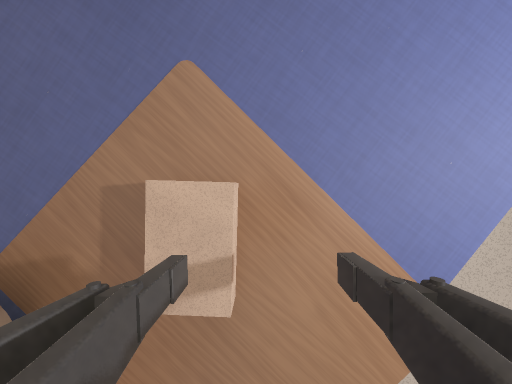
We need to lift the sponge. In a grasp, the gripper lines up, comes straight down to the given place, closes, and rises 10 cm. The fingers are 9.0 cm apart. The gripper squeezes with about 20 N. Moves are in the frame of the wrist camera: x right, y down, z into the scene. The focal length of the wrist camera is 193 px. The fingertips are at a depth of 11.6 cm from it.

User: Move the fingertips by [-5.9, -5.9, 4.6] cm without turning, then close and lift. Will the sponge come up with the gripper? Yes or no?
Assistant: Yes

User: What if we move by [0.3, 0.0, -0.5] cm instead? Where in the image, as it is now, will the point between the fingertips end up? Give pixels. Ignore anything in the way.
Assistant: [267, 271]

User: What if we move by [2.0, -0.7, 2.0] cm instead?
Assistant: [289, 248]

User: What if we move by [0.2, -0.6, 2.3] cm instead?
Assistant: [263, 247]

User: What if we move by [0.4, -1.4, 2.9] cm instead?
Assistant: [266, 234]

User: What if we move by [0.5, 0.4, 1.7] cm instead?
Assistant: [267, 264]

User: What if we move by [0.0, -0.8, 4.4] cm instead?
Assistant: [260, 237]
